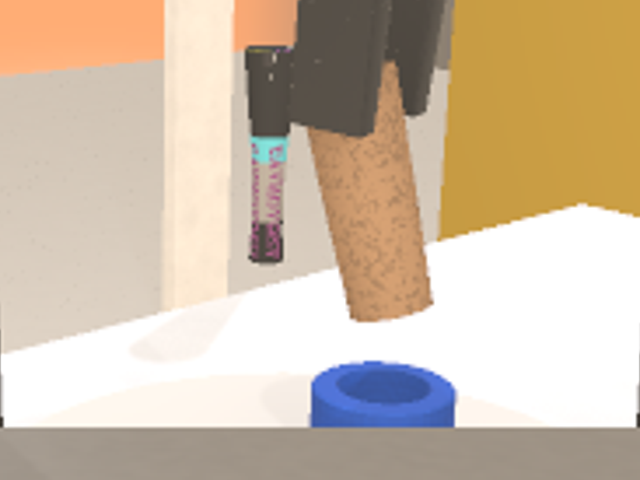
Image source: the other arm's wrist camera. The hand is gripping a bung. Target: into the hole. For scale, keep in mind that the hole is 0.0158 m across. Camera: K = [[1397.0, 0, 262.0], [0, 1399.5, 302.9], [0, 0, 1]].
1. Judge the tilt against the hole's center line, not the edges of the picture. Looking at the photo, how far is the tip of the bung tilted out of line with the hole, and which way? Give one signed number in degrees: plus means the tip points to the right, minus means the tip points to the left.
14°

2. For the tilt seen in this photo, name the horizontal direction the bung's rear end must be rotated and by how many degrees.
Right, 14°

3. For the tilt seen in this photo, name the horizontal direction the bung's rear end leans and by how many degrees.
Left, 14°

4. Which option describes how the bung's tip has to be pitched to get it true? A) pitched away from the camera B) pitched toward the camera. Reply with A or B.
A

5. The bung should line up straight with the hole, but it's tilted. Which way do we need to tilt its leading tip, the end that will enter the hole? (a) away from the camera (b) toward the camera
a

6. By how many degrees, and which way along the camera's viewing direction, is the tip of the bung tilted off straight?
5° toward the camera
